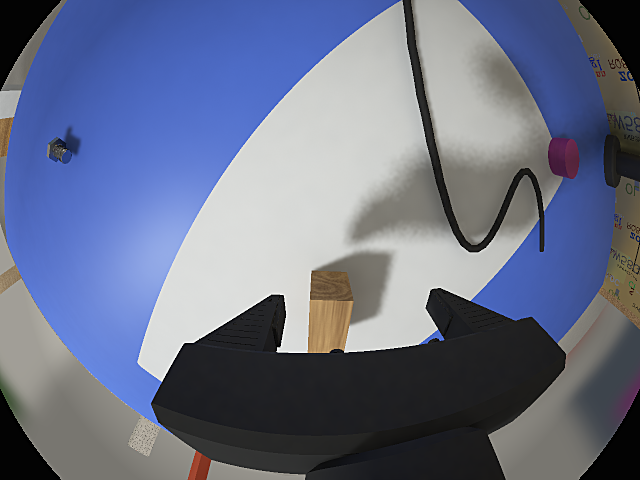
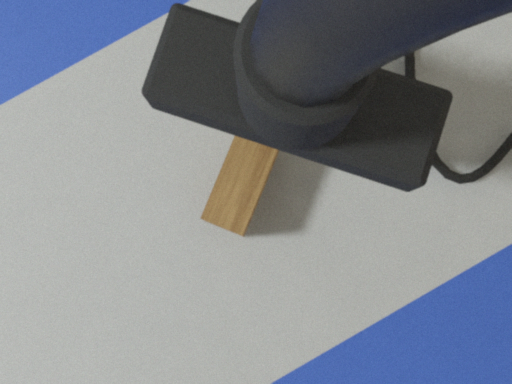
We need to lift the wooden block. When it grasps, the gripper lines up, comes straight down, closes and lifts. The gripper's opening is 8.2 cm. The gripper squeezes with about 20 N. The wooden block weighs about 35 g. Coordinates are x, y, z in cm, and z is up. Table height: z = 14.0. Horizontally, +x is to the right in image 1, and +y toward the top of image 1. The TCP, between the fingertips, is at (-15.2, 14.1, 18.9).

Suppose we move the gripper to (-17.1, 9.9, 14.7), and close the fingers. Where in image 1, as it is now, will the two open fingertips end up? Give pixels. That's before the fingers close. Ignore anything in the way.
(273, 312) and (373, 311)

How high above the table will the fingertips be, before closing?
0.7 cm

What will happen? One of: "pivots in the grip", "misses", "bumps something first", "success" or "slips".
success

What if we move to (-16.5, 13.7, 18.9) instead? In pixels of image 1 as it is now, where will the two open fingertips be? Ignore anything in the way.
(262, 308) and (406, 305)

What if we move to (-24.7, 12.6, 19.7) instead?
(152, 316) and (263, 330)

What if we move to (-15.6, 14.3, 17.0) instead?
(283, 283) and (411, 279)

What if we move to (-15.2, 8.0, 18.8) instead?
(293, 367) and (404, 361)
